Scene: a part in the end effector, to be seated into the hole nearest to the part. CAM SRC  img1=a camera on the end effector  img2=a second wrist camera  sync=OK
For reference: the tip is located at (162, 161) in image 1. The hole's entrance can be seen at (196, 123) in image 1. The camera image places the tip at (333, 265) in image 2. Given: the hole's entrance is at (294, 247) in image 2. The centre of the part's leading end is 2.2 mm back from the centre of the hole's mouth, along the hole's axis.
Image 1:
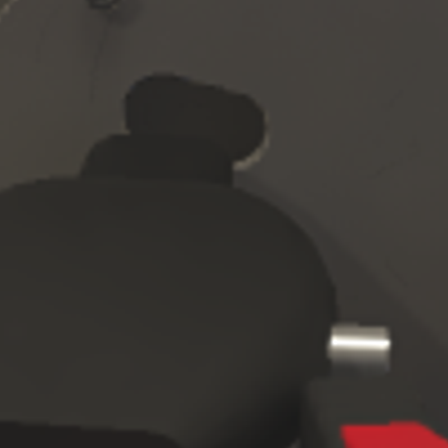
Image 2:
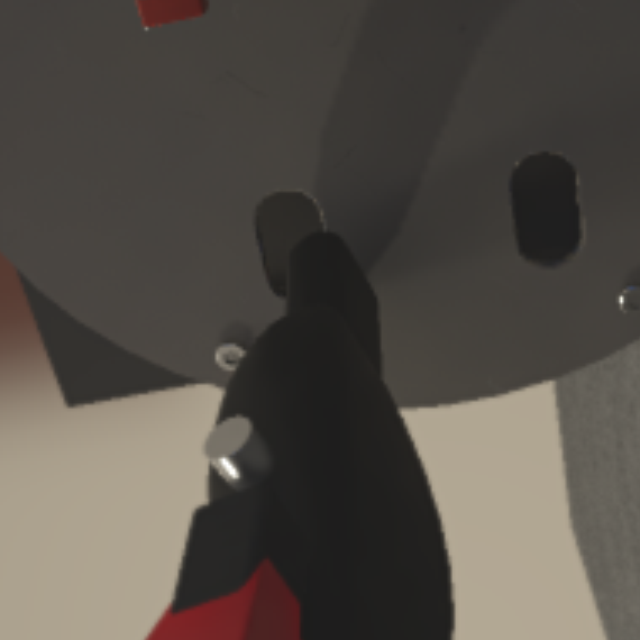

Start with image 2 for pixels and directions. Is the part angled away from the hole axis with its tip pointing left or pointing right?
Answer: Left
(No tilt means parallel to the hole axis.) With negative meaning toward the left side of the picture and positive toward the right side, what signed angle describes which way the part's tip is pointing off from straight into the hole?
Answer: -4°
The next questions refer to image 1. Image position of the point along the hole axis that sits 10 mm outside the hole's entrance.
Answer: (205, 146)
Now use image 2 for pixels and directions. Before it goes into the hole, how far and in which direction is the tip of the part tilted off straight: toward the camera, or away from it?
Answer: 10° toward the camera
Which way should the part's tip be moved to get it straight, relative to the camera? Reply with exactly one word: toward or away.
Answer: away
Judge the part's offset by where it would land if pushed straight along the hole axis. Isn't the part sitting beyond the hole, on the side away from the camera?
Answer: Yes
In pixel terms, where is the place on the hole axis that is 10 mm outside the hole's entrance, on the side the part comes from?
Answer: (290, 275)
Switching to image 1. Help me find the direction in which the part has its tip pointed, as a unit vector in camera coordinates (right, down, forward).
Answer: [0.18, -0.23, 0.96]
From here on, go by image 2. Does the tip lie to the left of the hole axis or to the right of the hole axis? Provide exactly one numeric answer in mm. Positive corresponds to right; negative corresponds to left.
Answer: 6.5
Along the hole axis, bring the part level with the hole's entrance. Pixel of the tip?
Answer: (333, 259)
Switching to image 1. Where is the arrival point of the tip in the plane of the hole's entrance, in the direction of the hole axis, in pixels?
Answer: (160, 156)
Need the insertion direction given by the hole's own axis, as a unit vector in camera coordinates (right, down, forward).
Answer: [0.00, -0.28, 0.96]
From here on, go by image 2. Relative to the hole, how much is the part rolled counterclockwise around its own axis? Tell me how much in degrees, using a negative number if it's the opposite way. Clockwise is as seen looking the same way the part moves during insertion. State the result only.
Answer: 16
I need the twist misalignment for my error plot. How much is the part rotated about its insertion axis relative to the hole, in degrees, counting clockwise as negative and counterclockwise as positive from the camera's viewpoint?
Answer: 16°
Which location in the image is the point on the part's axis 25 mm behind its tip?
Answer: (334, 367)
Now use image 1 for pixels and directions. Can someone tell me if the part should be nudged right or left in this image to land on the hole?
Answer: It should be nudged right.
